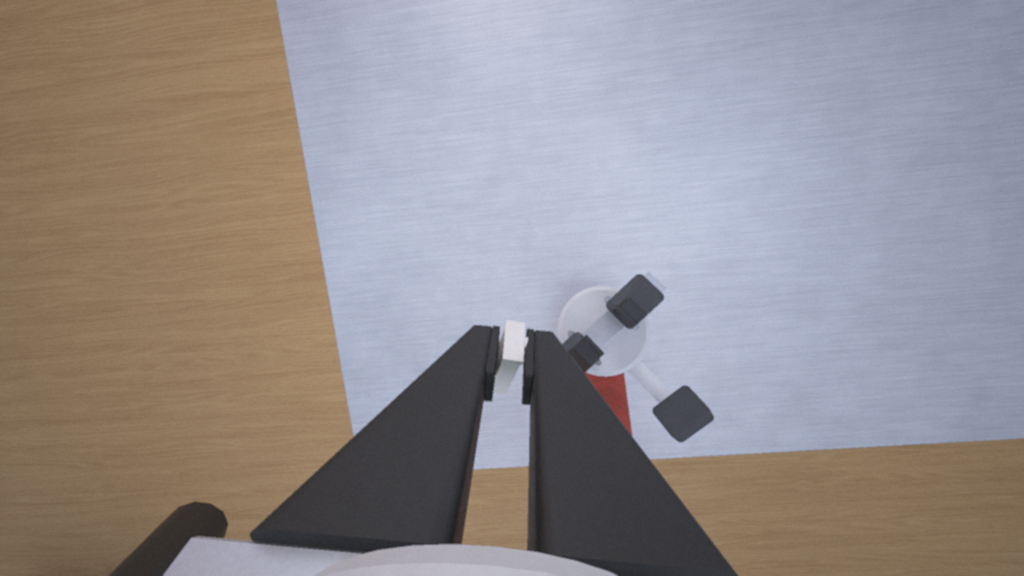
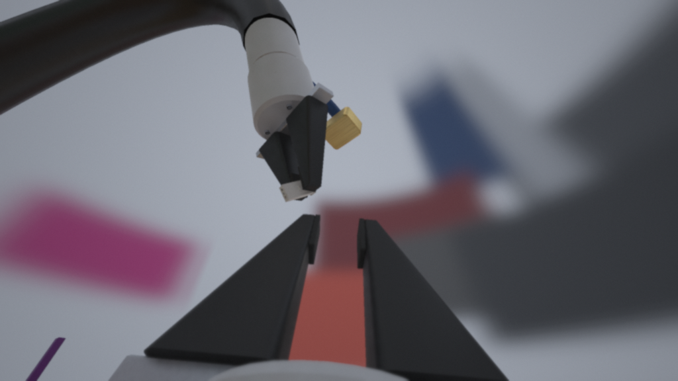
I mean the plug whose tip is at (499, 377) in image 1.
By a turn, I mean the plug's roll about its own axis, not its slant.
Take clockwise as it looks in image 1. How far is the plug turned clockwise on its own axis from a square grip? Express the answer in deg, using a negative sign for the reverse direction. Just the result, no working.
-1
